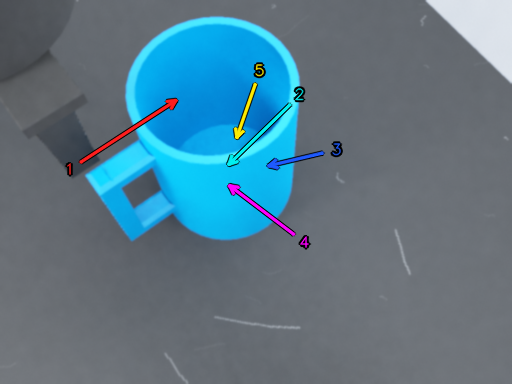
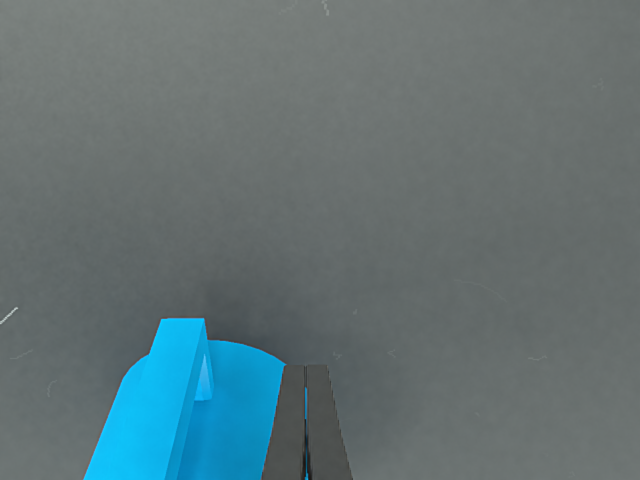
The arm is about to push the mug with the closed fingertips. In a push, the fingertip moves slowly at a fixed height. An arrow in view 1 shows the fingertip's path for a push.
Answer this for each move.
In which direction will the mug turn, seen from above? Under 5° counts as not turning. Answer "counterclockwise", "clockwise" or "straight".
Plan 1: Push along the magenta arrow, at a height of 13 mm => straight
